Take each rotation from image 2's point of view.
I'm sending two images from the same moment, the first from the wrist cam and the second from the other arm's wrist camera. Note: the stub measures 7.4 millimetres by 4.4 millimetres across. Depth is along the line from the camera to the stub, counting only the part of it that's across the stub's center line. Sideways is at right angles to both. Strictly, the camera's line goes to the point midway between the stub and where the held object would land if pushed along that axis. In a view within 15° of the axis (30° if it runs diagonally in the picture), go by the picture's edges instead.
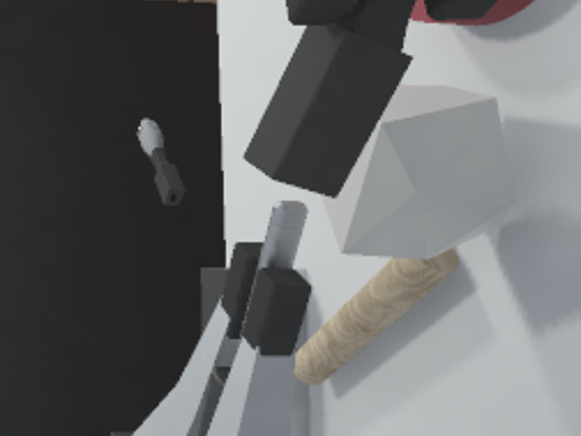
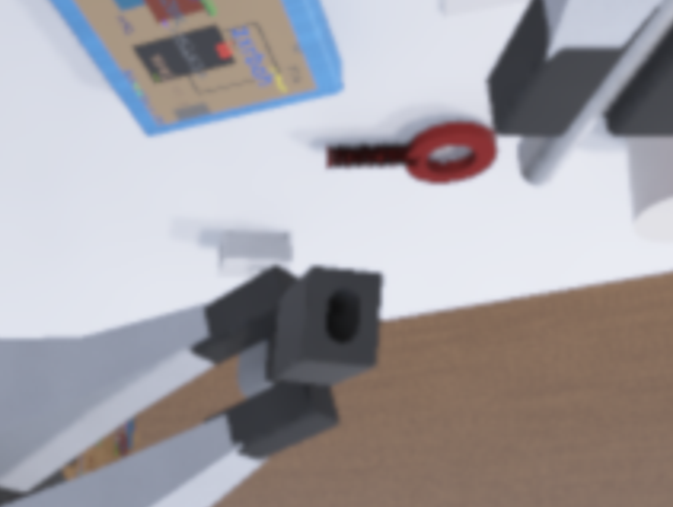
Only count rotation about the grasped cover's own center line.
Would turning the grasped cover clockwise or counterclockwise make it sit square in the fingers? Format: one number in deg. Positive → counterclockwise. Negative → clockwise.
14.6
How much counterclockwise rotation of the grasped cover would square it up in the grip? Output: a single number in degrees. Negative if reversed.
14.6
